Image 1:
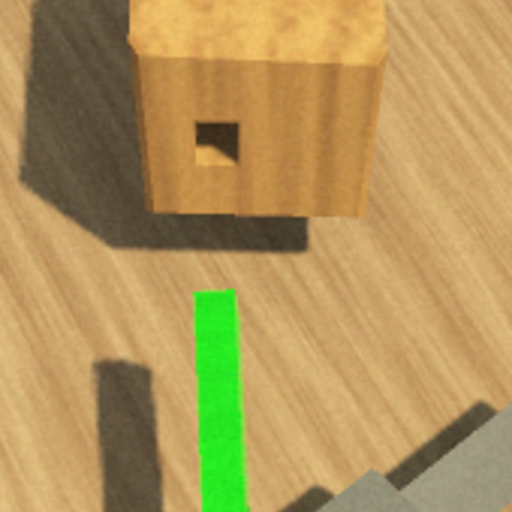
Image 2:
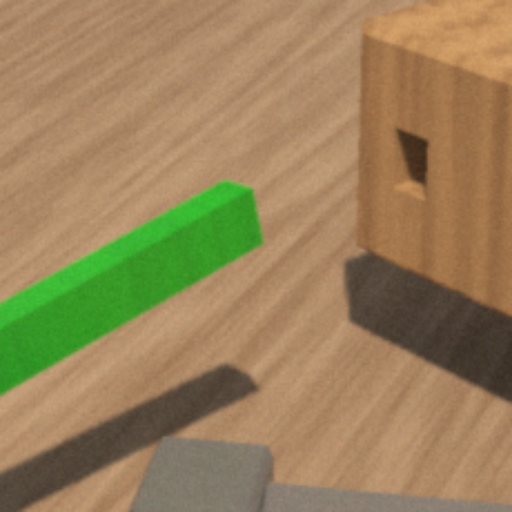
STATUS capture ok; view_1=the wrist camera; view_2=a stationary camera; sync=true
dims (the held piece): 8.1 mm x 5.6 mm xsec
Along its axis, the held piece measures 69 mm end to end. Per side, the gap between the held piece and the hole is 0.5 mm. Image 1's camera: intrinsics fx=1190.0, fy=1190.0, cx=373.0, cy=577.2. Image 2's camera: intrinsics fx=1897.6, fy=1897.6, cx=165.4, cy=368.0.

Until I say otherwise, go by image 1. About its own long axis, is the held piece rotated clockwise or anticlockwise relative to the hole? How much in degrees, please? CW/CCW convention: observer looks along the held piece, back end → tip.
Anticlockwise, 6°
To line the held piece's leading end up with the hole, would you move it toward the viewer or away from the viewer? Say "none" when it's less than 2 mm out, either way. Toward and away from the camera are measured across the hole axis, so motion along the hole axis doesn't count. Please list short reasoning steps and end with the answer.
Image 1: tip at (217, 304), hole at (217, 144)
Image 2: tip at (244, 211), hole at (410, 163)
Let g be the gap along the axis, d the offset away from image 1's camera, and s the offset to the right in image 1
s ≈ 0.0 mm
In image 1 it looks 21.0 mm out along the axis: 0.73 g + 0.68 d = 21.0
In image 2 it looks -1.3 mm across the axis (down is positive): 0.85 d + 0.52 s = -1.3
Solving: g = 30.2 mm, d = -1.5 mm
Answer: none
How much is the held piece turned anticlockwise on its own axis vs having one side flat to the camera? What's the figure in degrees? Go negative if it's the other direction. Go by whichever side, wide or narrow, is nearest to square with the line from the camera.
5
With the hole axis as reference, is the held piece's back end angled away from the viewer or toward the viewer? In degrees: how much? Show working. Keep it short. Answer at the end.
If it were straight, the held piece would be seen about 54° from end-on
It's seen about 63° from end-on
Its back end leans 63 - 54 = 9° away from the viewer, so its tip points toward the viewer
Answer: Away, 9°
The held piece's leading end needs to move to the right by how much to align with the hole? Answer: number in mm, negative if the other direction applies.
0.0
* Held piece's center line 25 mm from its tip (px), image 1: (224, 474)
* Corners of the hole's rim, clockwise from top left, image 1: (194, 121), (239, 122), (239, 166), (196, 164)
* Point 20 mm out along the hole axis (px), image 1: (217, 252)
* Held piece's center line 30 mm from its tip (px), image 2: (64, 312)
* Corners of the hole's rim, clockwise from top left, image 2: (394, 126), (428, 140), (425, 201), (392, 187)
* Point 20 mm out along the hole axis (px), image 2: (301, 202)
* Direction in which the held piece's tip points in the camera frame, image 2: [0.75, -0.45, 0.48]
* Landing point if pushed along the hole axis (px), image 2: (410, 153)
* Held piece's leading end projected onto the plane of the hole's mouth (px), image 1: (217, 136)
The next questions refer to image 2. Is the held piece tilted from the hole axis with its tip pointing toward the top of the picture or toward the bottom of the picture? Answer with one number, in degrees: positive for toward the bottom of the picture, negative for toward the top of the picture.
-8
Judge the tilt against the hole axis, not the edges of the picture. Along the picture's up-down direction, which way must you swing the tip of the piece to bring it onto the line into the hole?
Downward
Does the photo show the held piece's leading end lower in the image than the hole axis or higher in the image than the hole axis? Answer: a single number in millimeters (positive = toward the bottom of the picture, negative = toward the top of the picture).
-1.3
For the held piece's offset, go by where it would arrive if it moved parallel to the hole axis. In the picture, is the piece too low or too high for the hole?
It's too high in the picture.
